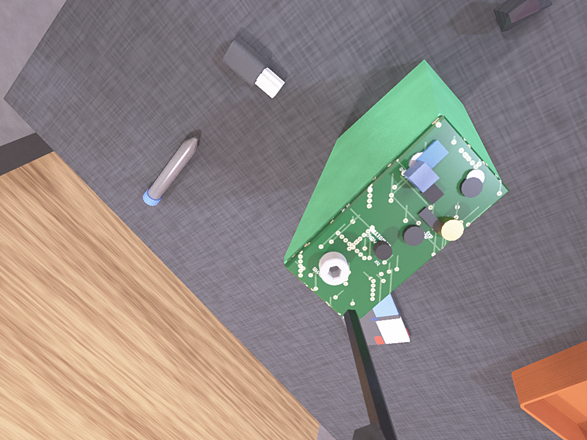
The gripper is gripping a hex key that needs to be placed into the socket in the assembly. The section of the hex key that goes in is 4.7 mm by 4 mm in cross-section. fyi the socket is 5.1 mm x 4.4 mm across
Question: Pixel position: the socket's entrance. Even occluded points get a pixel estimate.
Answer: (334, 272)
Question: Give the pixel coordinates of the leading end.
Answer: (350, 314)
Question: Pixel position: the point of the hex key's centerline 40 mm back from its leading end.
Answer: (381, 422)
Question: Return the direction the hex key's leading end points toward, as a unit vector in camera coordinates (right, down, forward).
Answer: [0.00, -0.29, 0.96]
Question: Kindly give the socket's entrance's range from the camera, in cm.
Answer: 12.9 cm
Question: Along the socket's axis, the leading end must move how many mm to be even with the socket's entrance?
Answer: 18 mm
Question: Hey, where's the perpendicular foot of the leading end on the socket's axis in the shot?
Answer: (341, 297)
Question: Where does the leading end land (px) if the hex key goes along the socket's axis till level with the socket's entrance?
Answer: (342, 287)
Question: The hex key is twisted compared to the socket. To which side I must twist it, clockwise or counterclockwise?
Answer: Counterclockwise
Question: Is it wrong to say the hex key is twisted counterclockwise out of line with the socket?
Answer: Yes
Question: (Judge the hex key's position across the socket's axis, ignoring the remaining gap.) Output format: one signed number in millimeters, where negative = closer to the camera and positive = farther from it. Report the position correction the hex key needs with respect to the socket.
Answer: -6
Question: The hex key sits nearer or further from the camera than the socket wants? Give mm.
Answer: Further, 6 mm.
